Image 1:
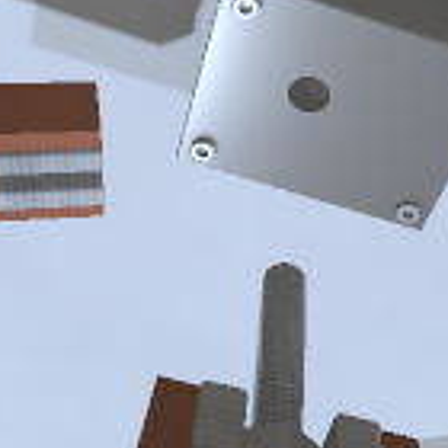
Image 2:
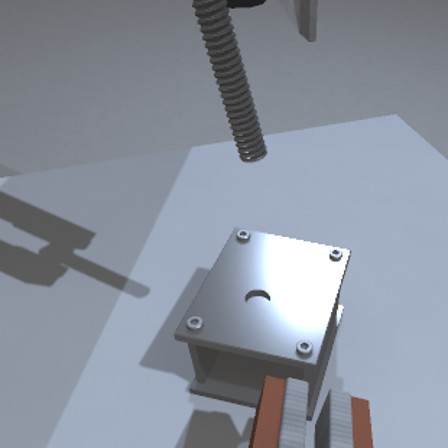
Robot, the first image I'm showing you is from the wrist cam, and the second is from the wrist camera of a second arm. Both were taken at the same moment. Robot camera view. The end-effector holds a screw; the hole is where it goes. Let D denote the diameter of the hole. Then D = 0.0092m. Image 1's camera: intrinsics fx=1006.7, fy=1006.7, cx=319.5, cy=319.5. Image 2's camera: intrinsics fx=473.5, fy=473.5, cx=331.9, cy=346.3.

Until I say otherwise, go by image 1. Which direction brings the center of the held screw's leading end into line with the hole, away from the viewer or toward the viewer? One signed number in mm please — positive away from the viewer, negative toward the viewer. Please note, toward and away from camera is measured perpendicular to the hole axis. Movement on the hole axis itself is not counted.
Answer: -1.5

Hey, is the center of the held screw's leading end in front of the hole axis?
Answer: No

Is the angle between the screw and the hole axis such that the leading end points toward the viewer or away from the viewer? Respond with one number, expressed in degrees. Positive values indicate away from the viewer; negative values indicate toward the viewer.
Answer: 14
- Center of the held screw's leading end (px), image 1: (284, 280)
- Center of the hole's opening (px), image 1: (308, 94)
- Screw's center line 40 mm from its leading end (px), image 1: (276, 423)
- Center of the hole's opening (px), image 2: (257, 298)
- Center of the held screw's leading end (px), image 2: (254, 156)
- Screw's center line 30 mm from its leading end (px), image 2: (217, 31)
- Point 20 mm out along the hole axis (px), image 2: (254, 255)
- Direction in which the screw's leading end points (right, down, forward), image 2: [0.16, 0.66, 0.73]
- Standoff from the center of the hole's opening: 55.3 mm
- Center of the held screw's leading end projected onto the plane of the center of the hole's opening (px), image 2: (261, 297)
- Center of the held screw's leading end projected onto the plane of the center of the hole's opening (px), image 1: (310, 100)

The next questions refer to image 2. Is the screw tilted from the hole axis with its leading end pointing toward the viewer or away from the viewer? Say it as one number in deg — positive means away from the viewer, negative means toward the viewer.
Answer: -5

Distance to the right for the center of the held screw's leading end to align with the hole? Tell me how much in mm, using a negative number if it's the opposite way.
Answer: -1.5

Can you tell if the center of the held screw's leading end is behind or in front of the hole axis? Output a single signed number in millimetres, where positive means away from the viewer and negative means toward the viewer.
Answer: 0.3
